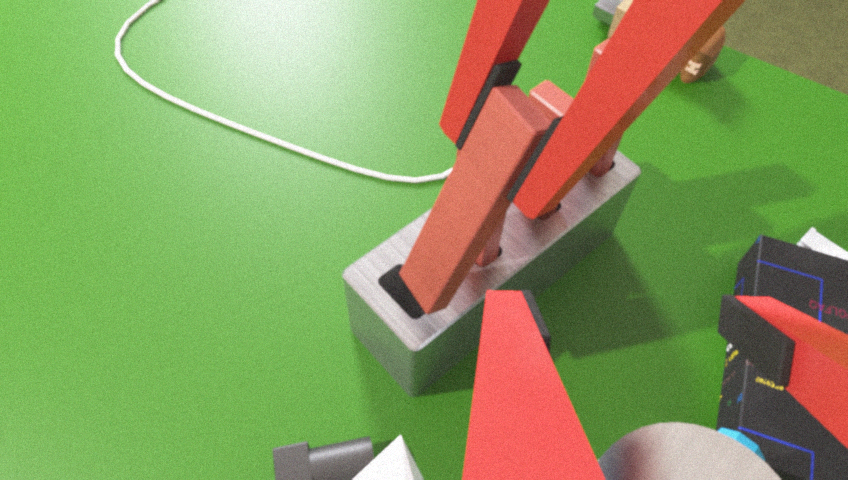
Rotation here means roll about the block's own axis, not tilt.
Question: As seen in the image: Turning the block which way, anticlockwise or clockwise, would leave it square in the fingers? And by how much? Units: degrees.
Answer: Anticlockwise, 8°
